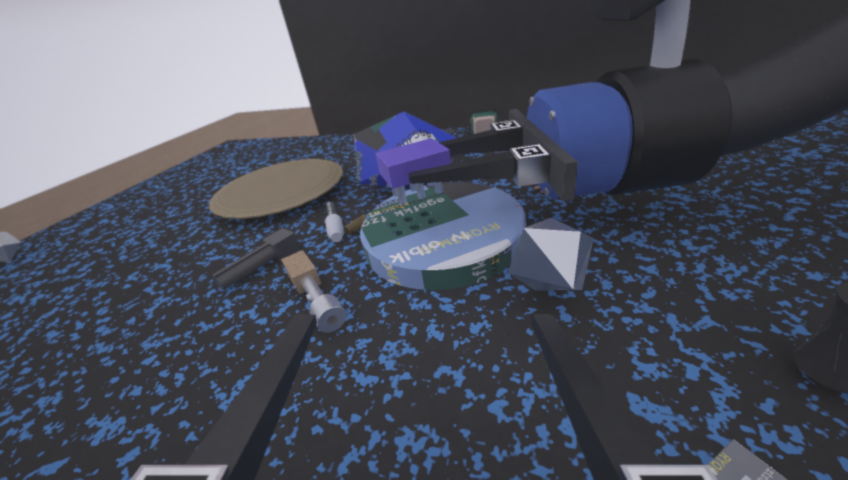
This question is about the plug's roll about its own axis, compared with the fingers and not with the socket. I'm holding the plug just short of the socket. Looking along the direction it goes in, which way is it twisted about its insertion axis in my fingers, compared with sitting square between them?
Counterclockwise
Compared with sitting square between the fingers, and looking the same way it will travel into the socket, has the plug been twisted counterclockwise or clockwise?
counterclockwise
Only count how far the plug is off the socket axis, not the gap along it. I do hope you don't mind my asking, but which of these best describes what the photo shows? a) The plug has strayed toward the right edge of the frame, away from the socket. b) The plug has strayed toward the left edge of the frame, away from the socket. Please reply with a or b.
a
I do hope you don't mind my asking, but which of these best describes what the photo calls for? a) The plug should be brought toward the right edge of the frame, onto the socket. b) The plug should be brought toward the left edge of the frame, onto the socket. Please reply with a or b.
b
